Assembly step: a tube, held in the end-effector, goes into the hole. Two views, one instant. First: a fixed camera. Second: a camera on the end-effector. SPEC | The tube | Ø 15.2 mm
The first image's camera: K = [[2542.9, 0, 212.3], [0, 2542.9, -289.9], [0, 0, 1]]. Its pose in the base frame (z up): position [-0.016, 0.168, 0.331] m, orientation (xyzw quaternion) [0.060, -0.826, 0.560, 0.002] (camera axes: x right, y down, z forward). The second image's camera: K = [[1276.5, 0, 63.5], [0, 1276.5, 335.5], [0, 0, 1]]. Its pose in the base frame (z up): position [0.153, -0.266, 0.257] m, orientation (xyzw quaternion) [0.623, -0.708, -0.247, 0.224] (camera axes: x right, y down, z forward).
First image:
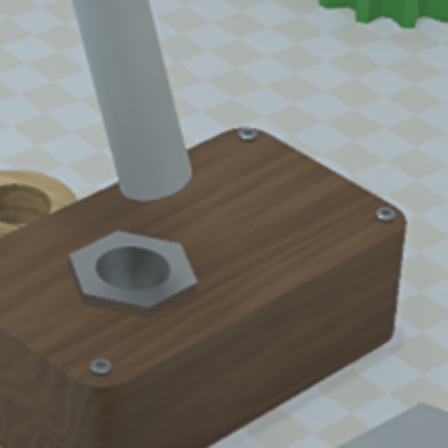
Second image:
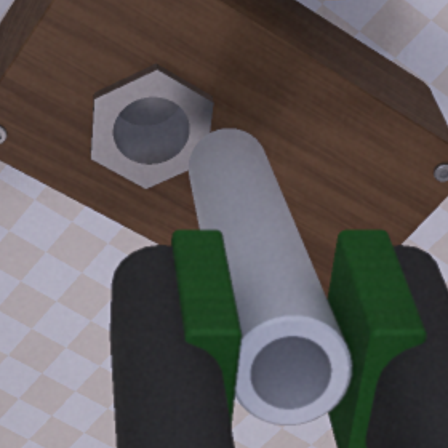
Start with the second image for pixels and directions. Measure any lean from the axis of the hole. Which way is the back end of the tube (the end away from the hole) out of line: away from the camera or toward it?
Toward it

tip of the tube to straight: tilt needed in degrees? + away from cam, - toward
-16°

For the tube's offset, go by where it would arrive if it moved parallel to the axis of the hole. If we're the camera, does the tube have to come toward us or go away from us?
toward us
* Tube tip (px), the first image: (156, 179)
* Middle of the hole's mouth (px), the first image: (133, 268)
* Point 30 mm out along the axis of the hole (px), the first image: (141, 141)
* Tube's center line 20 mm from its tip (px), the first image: (134, 96)
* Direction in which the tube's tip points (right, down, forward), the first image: [0.21, 0.91, 0.35]
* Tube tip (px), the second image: (227, 166)
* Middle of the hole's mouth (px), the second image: (151, 131)
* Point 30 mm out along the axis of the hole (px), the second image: (161, 213)
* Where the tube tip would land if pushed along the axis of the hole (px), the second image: (220, 133)
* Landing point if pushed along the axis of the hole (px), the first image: (152, 232)
